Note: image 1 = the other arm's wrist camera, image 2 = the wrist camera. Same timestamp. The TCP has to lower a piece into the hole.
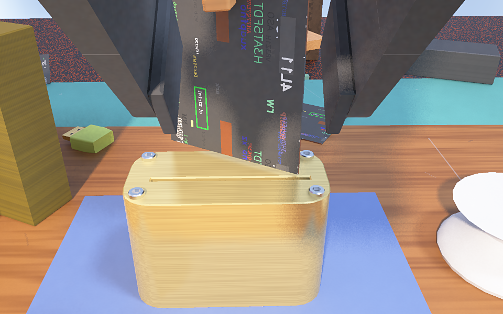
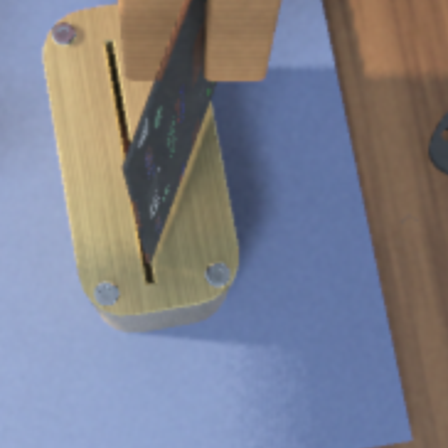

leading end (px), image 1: [231, 156]
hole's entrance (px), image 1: [230, 178]
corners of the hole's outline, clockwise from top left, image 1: [152, 177], [307, 176], [308, 178], [152, 180]
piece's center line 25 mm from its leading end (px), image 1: [229, 93]
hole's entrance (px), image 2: [129, 159]
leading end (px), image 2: [191, 148]
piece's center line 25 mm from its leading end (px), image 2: [191, 115]
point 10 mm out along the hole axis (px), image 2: [127, 148]
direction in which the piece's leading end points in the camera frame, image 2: [0.05, 0.16, 0.99]
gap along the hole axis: 1 mm
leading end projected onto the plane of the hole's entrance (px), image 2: [191, 149]
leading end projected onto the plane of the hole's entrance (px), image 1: [231, 158]

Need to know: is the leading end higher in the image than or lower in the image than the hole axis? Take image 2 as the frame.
higher

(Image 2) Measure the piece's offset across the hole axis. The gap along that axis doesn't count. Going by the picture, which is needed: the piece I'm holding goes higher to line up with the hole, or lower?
lower

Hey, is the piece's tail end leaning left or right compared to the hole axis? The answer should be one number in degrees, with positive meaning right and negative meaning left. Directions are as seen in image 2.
-1.0

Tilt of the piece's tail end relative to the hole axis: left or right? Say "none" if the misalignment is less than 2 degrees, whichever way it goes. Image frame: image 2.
none

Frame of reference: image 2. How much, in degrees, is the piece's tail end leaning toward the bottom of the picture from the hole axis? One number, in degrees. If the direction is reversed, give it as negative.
-0.3

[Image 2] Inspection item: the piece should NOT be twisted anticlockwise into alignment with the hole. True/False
False

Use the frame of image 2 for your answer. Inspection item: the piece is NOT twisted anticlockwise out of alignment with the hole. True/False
True

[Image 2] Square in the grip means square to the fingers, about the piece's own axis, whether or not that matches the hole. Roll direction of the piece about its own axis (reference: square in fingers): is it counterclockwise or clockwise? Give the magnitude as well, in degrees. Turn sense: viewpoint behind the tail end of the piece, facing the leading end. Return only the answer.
19.5 degrees clockwise

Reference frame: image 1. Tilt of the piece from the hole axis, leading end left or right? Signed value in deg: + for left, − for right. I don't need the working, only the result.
-0.4

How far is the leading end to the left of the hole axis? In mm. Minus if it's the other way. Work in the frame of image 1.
0
